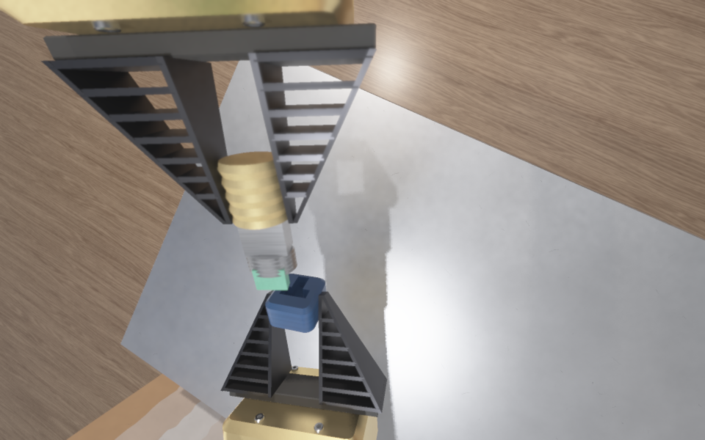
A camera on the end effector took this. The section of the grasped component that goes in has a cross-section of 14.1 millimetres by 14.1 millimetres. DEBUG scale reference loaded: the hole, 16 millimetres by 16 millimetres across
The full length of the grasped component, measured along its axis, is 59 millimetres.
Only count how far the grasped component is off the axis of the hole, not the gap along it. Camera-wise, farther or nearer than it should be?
Nearer
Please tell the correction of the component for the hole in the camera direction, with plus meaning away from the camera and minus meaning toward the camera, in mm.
+16.0 mm
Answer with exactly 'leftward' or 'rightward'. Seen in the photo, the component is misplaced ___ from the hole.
leftward
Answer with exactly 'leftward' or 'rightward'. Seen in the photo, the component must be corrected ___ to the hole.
rightward
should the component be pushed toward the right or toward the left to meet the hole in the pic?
toward the right
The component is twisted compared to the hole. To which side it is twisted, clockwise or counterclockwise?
Counterclockwise
